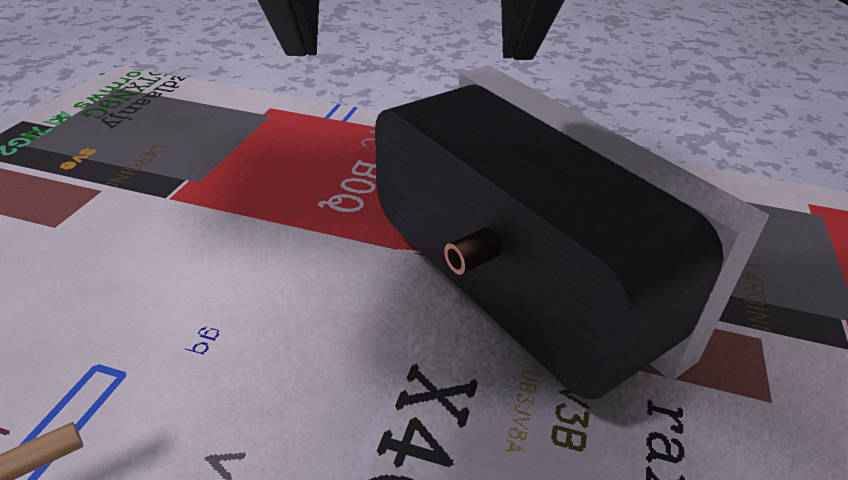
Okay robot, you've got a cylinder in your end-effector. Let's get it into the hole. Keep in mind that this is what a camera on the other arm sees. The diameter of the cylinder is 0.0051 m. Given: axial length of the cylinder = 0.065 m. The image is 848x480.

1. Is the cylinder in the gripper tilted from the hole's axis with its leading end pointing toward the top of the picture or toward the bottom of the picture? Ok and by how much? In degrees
0°
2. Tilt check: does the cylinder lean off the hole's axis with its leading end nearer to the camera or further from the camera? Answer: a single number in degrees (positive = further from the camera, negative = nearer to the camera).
0
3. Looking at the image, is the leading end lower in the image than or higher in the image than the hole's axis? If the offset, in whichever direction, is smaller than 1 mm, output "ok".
ok
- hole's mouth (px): x=454, y=259
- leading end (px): x=78, y=434
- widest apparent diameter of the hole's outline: 23 px
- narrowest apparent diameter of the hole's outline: 11 px
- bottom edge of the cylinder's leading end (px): x=83, y=447
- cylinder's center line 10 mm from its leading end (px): x=16, y=462
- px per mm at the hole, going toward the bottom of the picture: 4.0
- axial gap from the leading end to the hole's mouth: 87.2 mm
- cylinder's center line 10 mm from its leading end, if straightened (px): x=16, y=462
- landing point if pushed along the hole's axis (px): x=455, y=259
